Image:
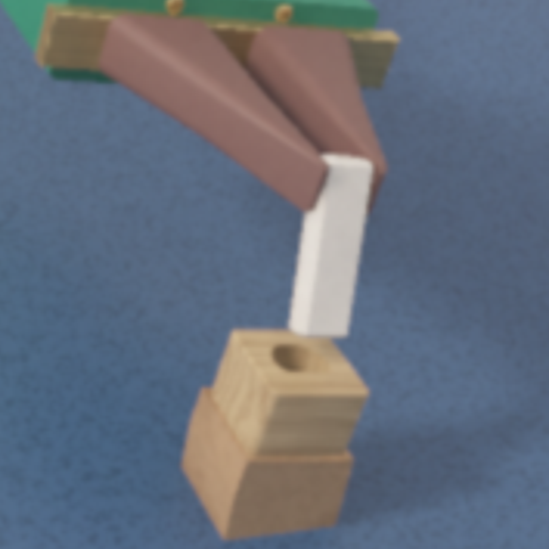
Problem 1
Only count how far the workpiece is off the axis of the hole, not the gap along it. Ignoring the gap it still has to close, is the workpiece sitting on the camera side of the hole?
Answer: No
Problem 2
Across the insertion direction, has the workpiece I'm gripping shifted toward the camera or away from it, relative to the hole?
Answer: It has shifted away from the camera.
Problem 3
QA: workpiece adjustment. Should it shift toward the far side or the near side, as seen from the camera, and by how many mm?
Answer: Near side, 3 mm
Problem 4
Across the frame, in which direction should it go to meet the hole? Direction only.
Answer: left
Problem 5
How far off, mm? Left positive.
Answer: -2 mm
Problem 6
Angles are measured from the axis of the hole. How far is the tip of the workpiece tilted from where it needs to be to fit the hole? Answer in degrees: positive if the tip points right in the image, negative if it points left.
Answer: +12°
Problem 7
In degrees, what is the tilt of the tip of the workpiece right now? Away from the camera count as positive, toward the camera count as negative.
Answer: -17°
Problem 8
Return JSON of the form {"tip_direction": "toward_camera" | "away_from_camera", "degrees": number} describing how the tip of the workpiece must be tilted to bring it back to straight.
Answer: {"tip_direction": "away_from_camera", "degrees": 17}
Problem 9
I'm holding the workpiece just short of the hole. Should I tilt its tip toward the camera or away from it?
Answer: Away from the camera.
